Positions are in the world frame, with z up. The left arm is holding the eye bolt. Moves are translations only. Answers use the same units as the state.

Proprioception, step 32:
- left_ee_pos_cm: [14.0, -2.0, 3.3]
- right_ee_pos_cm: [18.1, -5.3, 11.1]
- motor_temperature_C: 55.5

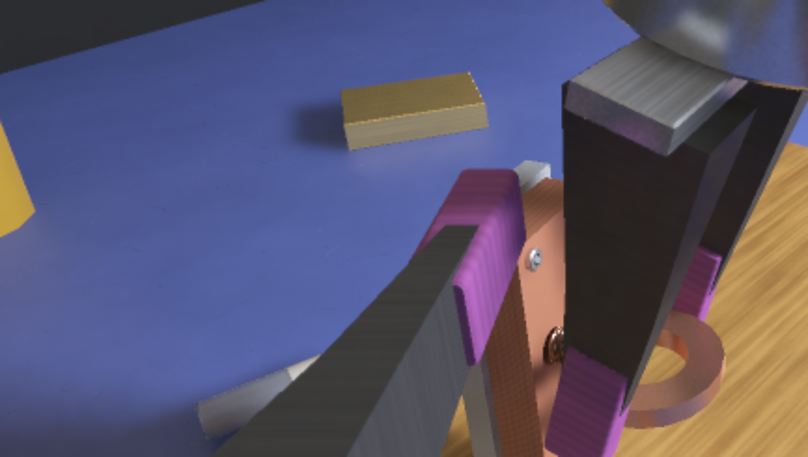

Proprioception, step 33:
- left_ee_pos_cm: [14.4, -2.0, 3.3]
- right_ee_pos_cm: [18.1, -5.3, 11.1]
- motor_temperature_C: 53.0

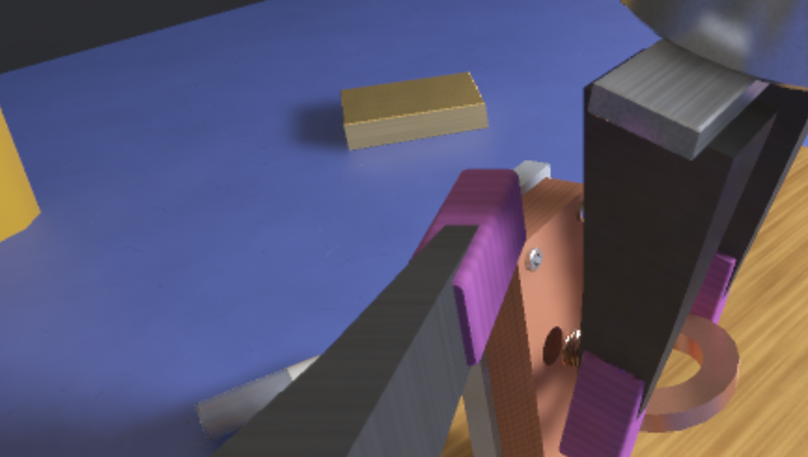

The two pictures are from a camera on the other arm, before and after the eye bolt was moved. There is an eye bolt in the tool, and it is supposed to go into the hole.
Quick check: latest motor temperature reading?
53.0 C
